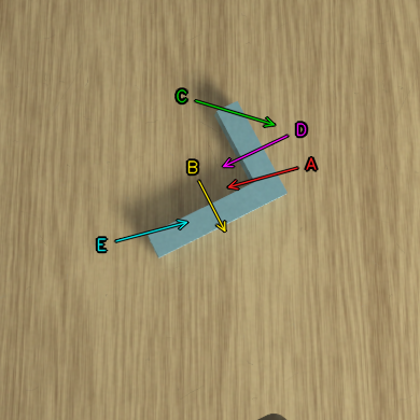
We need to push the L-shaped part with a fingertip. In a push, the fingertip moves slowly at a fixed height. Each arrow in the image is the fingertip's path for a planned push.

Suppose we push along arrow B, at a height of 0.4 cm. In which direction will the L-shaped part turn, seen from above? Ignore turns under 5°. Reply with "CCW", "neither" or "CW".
CCW
